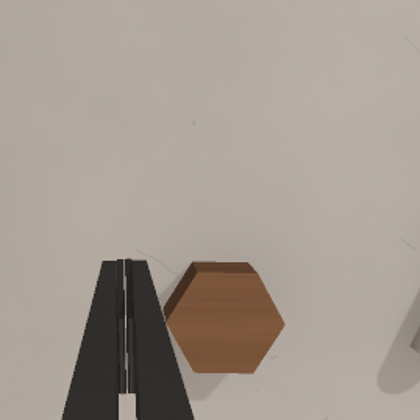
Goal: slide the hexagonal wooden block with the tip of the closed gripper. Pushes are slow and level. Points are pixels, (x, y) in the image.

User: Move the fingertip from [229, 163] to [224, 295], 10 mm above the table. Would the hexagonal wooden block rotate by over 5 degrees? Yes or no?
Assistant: No
